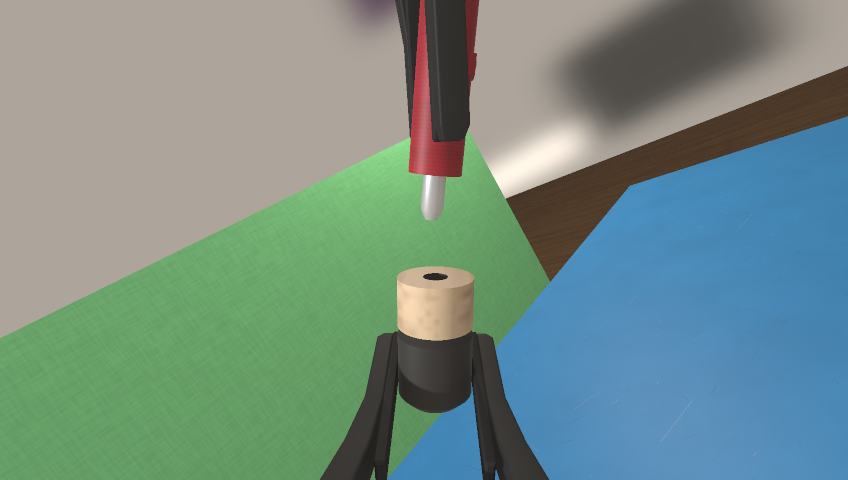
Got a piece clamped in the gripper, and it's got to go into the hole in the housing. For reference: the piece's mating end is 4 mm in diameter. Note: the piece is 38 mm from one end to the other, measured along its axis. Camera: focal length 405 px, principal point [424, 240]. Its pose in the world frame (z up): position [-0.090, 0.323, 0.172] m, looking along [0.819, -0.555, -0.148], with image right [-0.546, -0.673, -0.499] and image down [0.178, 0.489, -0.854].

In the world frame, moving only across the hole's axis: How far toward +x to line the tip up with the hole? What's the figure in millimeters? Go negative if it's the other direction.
-2
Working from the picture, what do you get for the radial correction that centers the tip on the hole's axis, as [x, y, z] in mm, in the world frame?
[-1.5, 0.4, -0.4]
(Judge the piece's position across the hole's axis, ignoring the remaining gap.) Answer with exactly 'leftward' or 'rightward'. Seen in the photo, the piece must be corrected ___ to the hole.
rightward
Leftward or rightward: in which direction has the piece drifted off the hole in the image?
Leftward
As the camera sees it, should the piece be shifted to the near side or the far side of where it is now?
the near side
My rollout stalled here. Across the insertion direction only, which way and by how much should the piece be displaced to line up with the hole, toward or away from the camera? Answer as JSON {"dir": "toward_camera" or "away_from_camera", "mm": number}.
{"dir": "toward_camera", "mm": 1}
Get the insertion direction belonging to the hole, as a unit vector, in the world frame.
[0.34, 0.37, -0.87]
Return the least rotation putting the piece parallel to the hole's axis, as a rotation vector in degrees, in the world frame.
[-3, 4, 1]
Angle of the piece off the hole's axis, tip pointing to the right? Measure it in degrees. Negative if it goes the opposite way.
-5
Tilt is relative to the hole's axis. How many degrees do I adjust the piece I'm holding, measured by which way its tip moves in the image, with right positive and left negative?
5°
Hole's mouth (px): [435, 276]
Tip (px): [431, 219]
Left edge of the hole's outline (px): [422, 276]
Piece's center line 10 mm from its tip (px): [435, 162]
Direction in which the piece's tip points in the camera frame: [-0.08, 0.97, 0.23]
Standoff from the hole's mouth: 10 mm
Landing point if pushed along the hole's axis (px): [430, 274]
